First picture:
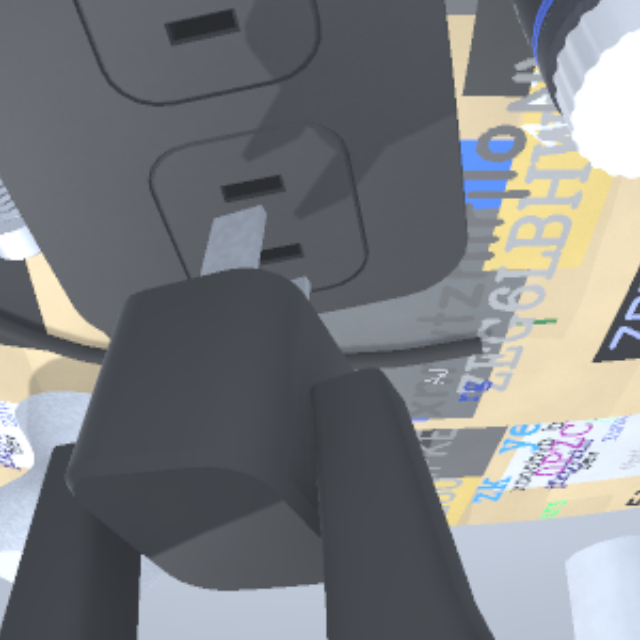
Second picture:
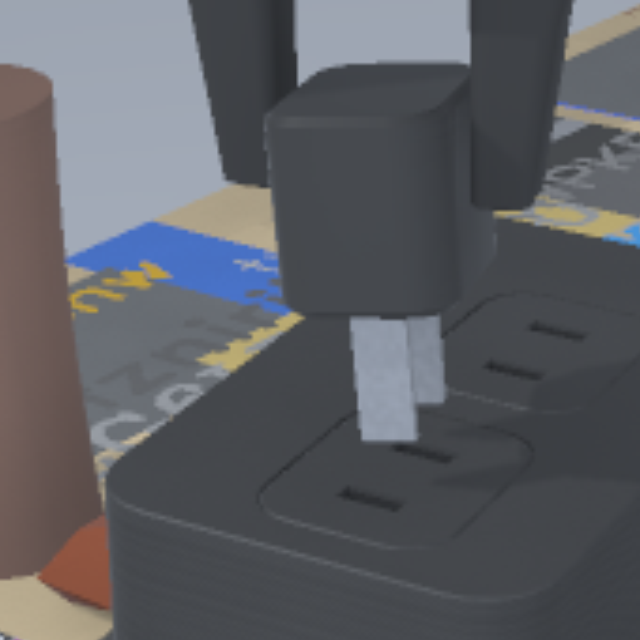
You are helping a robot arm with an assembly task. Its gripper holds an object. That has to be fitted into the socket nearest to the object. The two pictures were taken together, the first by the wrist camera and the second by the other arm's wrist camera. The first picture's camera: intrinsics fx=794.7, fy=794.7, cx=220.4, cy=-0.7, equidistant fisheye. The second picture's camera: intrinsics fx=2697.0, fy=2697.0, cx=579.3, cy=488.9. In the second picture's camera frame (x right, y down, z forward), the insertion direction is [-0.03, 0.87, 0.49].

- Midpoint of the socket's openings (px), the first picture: (264, 223)
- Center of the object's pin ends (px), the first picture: (263, 250)
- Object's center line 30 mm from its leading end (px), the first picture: (228, 459)
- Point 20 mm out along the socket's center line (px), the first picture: (272, 347)
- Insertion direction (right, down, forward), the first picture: [0.00, -0.48, 0.88]
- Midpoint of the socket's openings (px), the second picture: (398, 474)
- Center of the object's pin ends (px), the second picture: (404, 421)
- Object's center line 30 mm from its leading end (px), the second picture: (382, 167)
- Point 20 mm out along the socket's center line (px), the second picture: (398, 317)
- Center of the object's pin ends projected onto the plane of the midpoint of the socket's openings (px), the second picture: (404, 468)
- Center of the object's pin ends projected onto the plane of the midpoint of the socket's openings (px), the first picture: (261, 215)
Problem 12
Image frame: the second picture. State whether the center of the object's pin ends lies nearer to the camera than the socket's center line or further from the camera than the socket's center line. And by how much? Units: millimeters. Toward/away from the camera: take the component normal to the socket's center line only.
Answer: Further, 1 mm
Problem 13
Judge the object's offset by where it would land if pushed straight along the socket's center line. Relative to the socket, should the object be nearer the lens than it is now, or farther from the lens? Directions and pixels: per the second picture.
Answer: Nearer
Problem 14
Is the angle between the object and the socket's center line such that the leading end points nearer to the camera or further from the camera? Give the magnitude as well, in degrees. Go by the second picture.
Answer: Nearer, 8°
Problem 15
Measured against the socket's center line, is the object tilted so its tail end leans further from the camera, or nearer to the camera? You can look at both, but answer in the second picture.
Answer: Further
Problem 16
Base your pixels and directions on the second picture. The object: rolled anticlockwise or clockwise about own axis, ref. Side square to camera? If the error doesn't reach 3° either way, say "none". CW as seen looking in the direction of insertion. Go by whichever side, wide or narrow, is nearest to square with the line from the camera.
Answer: Clockwise
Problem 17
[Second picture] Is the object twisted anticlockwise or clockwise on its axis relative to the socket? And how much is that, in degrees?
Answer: Anticlockwise, 13°
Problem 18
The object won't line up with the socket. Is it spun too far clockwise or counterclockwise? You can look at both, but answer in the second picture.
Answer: It's spun 13° too far counterclockwise.
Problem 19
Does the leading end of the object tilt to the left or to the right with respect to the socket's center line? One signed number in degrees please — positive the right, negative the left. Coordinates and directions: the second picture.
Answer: 5
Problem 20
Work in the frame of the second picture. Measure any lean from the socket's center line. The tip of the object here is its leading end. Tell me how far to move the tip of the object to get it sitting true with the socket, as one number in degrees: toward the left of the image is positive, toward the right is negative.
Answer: 5°
